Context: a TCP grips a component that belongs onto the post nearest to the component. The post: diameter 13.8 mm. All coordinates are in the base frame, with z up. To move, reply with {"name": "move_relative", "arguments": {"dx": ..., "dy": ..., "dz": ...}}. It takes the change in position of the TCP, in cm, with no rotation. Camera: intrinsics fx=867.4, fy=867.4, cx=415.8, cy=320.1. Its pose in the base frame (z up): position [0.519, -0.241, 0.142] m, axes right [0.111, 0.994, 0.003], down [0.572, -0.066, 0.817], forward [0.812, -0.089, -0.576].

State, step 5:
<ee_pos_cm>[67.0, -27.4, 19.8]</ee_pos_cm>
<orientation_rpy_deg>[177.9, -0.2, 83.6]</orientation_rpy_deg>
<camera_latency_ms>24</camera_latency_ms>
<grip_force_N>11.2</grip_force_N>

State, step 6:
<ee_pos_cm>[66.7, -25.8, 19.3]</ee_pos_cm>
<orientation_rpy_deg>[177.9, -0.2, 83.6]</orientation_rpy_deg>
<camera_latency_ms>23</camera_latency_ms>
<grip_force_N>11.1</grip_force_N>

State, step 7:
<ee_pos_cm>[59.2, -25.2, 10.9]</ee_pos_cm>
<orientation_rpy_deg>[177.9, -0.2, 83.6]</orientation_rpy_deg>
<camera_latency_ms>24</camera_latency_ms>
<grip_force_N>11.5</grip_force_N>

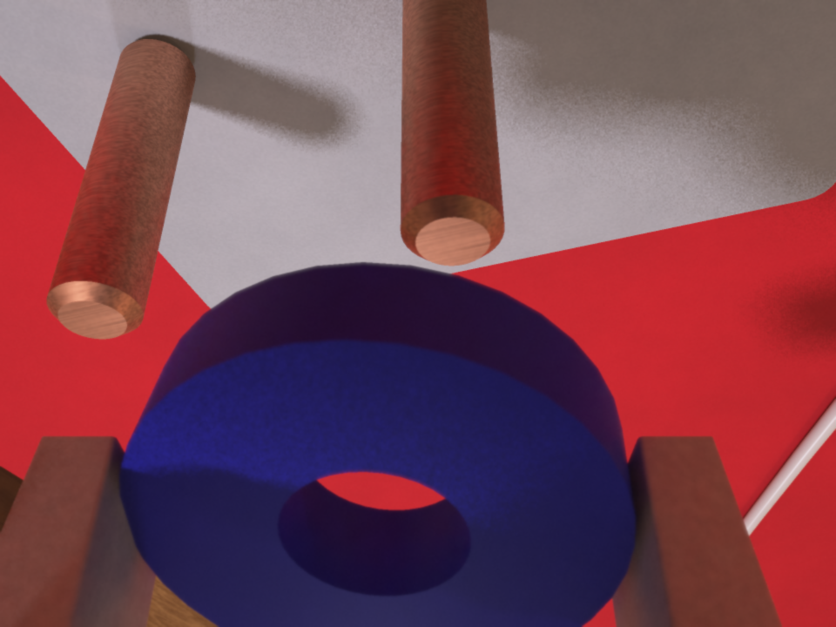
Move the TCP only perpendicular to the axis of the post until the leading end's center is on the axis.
{"name": "move_relative", "arguments": {"dx": 1.3, "dy": 0.6, "dz": 0.0}}
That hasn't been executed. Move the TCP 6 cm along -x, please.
{"name": "move_relative", "arguments": {"dx": -6.0, "dy": 0.0, "dz": 0.0}}
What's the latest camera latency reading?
24 ms
